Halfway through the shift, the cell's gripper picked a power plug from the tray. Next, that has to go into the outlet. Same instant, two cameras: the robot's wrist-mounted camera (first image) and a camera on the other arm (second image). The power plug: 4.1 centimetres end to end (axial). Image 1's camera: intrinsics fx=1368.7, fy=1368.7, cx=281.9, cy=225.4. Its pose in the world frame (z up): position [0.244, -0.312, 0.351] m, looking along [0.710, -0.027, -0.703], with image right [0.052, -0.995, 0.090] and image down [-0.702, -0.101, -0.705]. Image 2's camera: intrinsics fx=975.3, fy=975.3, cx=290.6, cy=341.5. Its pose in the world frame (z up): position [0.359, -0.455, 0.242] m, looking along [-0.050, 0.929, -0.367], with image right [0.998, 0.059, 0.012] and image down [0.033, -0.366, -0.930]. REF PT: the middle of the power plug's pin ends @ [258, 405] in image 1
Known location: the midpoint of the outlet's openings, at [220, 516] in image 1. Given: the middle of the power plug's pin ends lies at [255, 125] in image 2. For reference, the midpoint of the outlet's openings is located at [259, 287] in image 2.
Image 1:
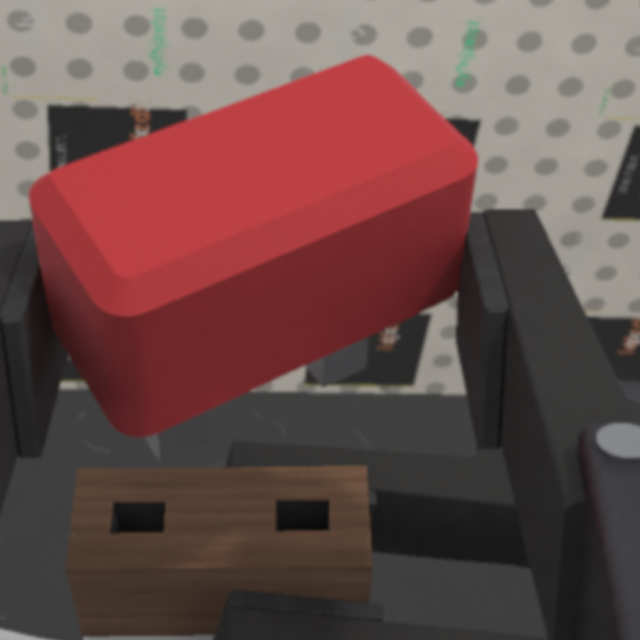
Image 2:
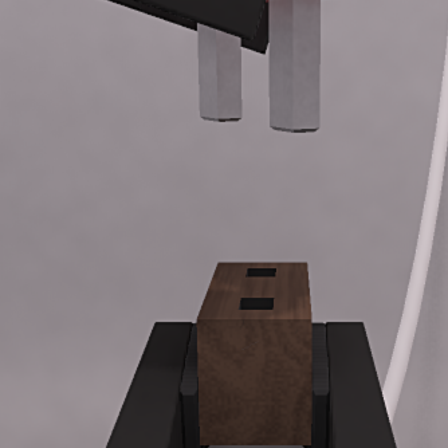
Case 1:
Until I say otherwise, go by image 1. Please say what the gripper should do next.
Twist the power plug 30° clockwise, as seen from its rear end. Move the power plug 6 mm left and 1 mm away from the camera. Then guide it straight in.
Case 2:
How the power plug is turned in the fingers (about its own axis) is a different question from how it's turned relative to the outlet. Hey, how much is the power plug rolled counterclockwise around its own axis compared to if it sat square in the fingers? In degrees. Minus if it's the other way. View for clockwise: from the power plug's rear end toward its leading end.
30
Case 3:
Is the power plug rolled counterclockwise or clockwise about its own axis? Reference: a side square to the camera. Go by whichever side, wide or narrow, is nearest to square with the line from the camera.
Counterclockwise
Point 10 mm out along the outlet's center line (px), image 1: [217, 473]
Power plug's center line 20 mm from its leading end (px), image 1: [257, 295]
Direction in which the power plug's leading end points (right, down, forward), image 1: [-0.01, 0.70, 0.71]
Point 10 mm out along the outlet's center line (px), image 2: [258, 222]
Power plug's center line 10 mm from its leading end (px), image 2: [254, 51]
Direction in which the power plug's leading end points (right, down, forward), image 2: [0.00, 0.96, 0.29]
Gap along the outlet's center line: 25 mm
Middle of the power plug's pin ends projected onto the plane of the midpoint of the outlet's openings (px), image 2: [256, 295]
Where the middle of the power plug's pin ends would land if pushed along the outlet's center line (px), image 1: [262, 516]
